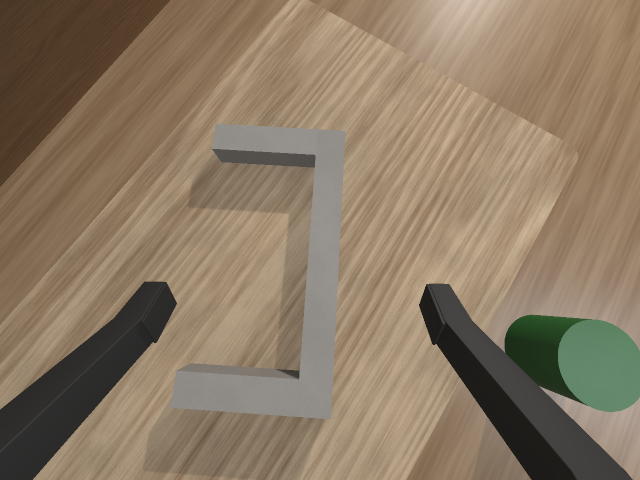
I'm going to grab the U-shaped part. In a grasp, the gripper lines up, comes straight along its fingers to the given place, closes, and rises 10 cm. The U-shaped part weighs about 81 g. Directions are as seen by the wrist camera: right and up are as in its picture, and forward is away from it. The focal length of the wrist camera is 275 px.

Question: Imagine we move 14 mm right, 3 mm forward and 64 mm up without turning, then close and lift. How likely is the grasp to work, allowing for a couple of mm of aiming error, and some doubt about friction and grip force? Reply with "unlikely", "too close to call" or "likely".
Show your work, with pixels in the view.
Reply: Open fingertips: (206, 148) and (450, 150)
Their height above the table: 61 mm
Way in: clear.
Between the pads: nothing. They close 50 mm to the side of it.
Answer: unlikely
